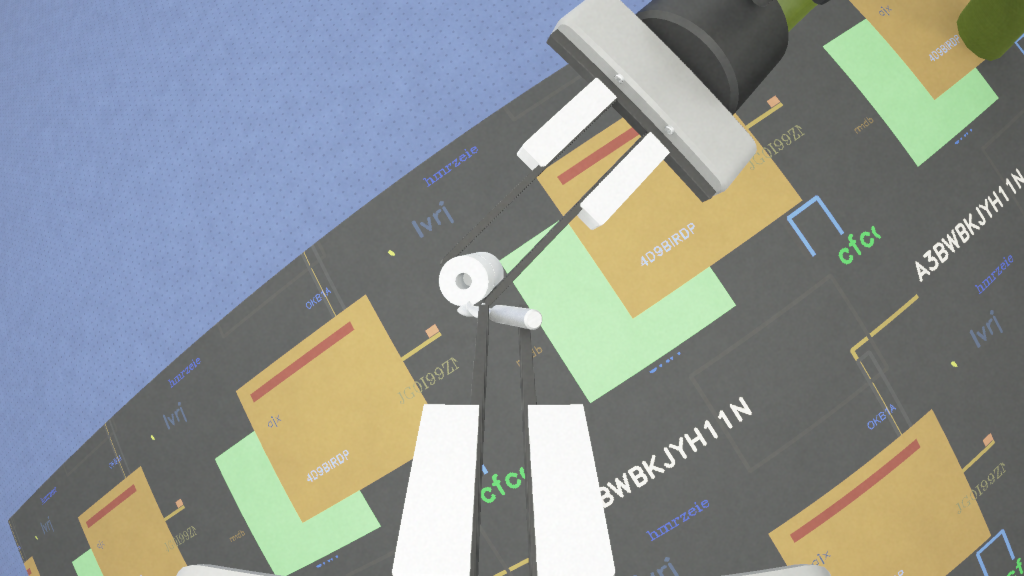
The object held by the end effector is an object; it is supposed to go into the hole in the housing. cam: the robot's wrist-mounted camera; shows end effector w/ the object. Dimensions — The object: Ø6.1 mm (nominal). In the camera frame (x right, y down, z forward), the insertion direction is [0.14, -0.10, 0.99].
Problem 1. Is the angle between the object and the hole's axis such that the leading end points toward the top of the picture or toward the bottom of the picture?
down
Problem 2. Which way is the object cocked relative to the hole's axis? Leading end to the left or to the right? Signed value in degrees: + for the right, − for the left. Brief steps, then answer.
Leading end at (464, 307)
50 mm back along its center line: (518, 317)
If it were straight, that would be at (429, 329)
The difference has a component of 84.4 px to the right
At about 3.16 px/mm, that's 84.4 / 3.16 = 26.7 mm
Its tail end leans asin(26.7 / 50) = 32° that way, so its leading end points to the left
Answer: -32
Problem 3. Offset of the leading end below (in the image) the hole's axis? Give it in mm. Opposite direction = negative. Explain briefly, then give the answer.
Leading end at (464, 307), hole at (463, 281)
Gap along the axis ≈ 6.5 mm
Pushed straight in, it lands at (467, 305)
Its miss has a component of 24.4 px toward the bottom of the picture
Scale that way ≈ 2.46 px/mm
Offset = 24.4 / 2.46 = 9.9 mm
Answer: 9.9
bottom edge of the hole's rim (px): (463, 289)
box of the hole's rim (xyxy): [454, 272, 471, 289]
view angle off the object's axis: 20°
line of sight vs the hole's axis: 14°
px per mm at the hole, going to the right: 2.4
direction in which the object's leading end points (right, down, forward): [-0.42, -0.02, 0.91]
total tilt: 33°
